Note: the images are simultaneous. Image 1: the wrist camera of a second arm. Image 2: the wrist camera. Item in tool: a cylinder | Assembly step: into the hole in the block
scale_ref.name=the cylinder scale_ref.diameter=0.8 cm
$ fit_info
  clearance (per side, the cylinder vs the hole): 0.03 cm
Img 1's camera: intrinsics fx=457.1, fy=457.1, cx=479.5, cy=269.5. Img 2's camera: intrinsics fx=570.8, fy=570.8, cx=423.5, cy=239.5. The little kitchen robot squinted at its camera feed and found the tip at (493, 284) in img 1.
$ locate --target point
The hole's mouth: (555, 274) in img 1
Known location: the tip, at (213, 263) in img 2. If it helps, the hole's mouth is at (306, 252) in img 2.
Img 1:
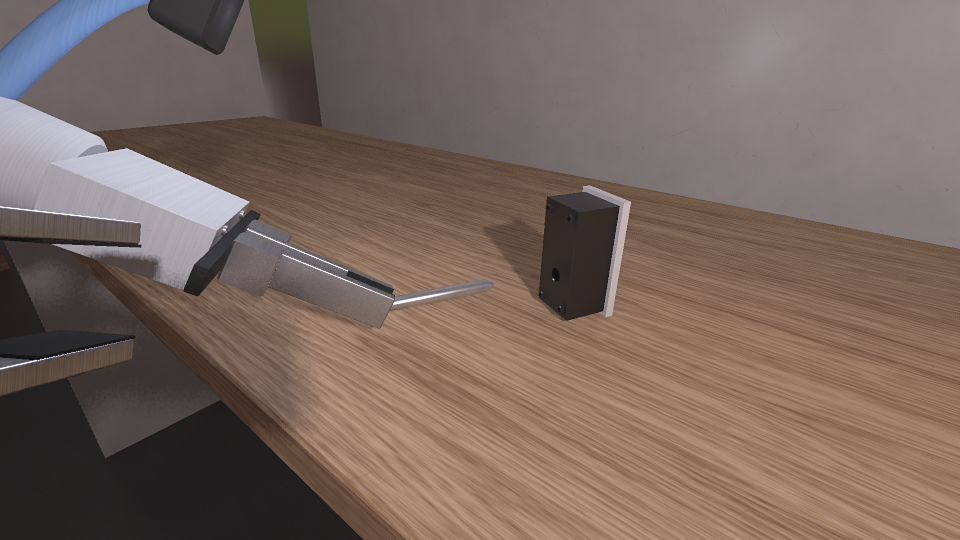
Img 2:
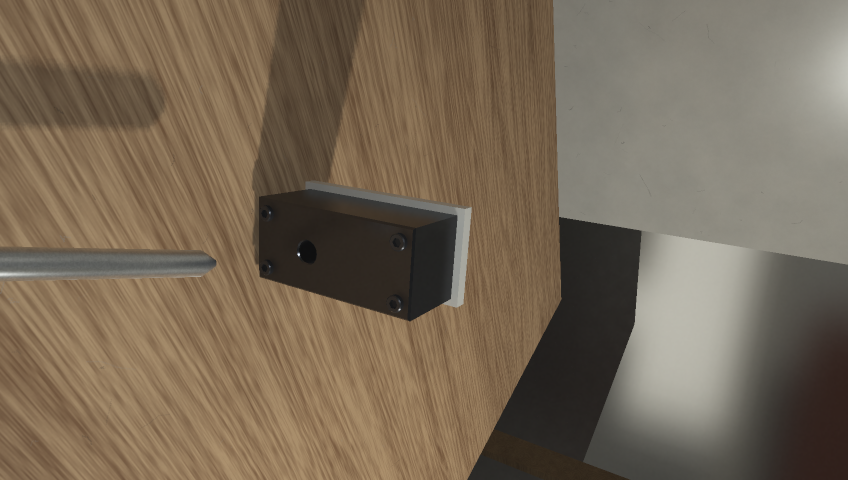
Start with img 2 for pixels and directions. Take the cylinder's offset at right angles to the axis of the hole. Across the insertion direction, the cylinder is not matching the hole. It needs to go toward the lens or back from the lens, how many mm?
Back from the lens, 2 mm.
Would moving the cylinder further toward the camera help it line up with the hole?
No
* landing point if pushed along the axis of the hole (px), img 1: (551, 272)
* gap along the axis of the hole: 41 mm
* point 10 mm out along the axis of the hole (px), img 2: (287, 257)
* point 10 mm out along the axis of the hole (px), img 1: (541, 277)
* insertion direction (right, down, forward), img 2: [0.51, -0.18, 0.84]
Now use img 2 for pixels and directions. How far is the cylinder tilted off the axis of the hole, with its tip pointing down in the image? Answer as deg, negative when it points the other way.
12
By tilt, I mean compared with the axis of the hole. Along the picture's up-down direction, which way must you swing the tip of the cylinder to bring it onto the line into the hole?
Upward
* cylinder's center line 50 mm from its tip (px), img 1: (410, 300)
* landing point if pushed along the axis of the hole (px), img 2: (306, 239)
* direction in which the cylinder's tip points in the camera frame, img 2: [0.57, 0.03, 0.82]
